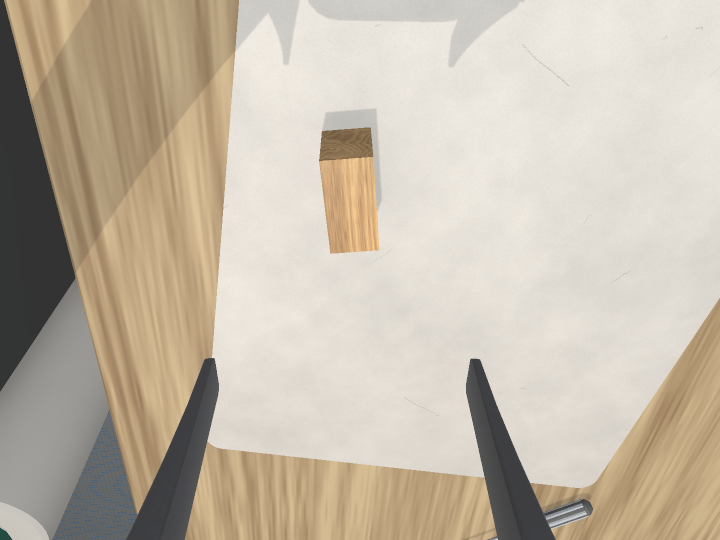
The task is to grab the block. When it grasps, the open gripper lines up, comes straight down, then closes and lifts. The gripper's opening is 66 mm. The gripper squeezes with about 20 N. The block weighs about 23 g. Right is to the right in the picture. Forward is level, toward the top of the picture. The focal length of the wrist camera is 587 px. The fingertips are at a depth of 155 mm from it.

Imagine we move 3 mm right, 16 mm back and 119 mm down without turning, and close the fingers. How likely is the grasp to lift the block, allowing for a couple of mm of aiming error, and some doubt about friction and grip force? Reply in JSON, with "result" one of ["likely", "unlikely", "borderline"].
{"result": "unlikely"}

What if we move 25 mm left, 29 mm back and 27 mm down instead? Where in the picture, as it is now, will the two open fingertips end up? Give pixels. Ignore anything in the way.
(166, 380) and (368, 381)

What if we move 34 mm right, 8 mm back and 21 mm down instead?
(346, 341) and (564, 342)

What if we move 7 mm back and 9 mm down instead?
(226, 368) and (459, 368)

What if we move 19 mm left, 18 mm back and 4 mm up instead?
(154, 434) and (395, 433)

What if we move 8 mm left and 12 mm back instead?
(191, 404) and (432, 404)

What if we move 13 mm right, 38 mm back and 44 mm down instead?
(288, 361) and (471, 361)

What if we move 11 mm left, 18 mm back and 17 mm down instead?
(199, 376) and (416, 377)
